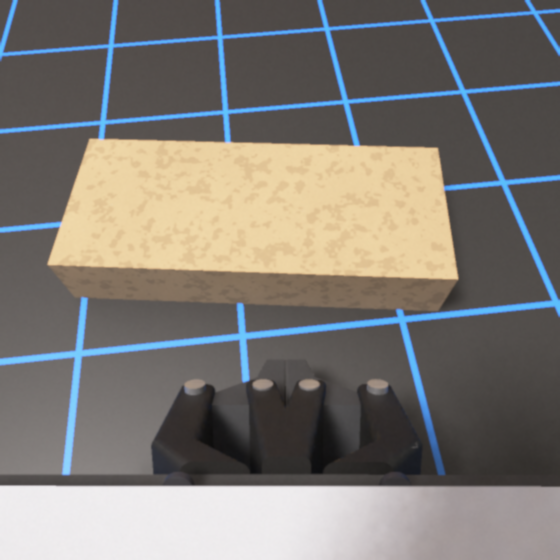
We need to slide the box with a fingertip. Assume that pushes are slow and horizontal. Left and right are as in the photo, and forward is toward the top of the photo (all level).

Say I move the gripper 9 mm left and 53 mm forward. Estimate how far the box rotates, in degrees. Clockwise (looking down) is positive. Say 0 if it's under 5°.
0
